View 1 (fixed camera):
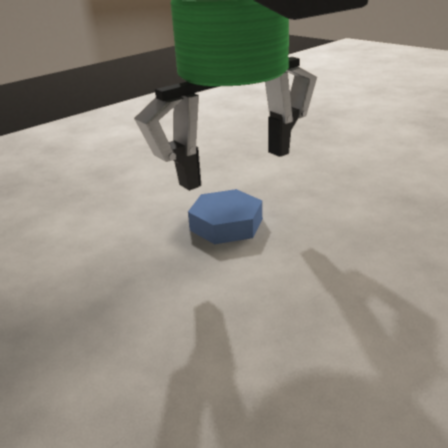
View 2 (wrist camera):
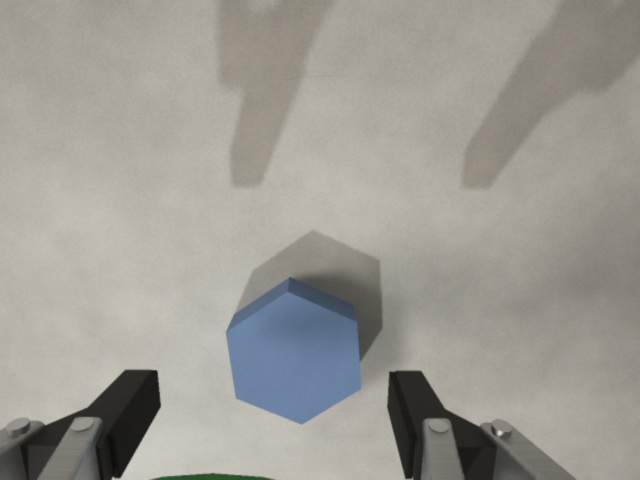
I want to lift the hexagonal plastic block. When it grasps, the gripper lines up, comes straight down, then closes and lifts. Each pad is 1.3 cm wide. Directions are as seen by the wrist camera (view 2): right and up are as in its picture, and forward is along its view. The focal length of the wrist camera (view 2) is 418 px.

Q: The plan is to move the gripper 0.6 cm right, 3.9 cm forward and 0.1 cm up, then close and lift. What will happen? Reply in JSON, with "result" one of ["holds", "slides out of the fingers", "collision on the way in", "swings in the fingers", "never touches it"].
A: {"result": "holds"}

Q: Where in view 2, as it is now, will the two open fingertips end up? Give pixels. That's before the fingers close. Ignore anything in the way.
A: (212, 350) and (387, 350)

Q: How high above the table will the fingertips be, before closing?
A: 1.1 cm
